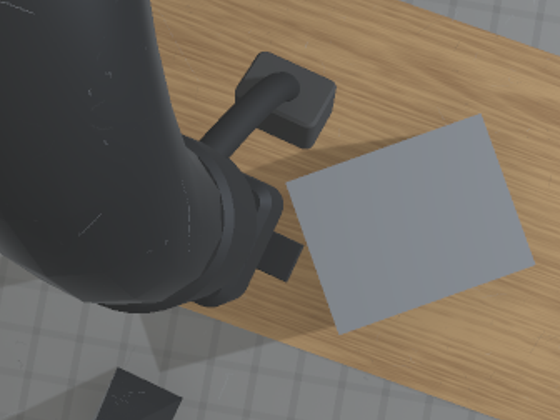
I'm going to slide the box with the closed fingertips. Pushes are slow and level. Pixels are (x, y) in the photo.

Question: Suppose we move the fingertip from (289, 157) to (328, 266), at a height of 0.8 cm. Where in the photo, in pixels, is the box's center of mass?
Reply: (410, 224)

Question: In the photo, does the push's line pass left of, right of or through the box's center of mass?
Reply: Left of it

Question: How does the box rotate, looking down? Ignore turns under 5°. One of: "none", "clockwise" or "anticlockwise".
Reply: anticlockwise
